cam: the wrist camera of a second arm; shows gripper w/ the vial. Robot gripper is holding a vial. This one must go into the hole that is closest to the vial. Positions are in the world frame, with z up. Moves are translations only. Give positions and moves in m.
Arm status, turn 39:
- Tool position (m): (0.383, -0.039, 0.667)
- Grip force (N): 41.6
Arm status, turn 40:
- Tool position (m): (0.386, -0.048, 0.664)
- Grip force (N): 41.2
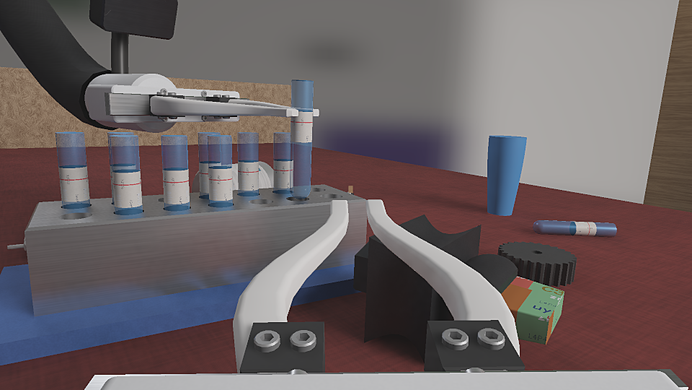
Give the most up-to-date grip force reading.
41.2 N
